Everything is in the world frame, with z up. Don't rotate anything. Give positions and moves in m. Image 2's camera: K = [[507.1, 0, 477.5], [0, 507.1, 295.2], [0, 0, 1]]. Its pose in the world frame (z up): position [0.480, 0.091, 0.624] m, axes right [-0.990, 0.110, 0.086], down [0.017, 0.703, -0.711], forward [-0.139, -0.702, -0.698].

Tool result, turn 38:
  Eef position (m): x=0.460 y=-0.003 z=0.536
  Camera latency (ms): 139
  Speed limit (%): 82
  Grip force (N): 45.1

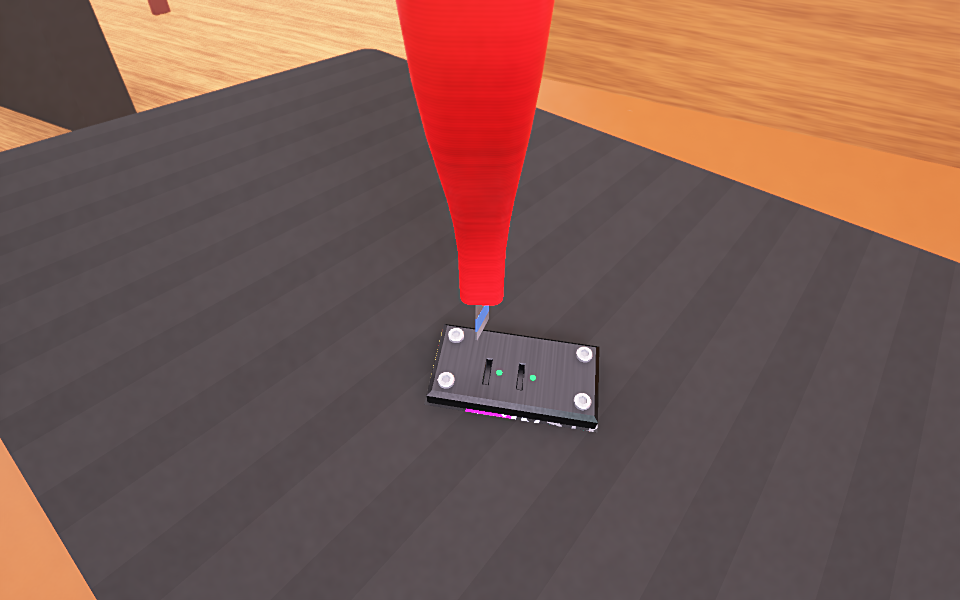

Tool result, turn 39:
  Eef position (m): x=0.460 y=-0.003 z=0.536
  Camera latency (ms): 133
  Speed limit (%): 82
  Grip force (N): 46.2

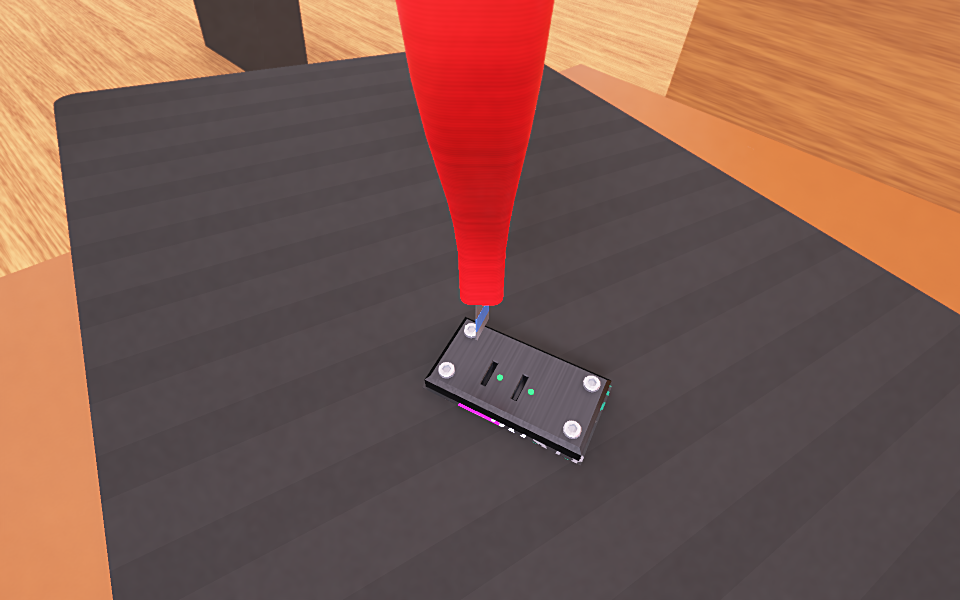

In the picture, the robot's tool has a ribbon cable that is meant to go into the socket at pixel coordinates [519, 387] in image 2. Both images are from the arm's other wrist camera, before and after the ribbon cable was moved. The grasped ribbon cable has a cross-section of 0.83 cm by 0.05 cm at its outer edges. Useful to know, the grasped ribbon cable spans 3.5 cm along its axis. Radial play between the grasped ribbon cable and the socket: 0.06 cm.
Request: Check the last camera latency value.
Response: 133 ms
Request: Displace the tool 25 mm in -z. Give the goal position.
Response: x=0.460 y=-0.003 z=0.511
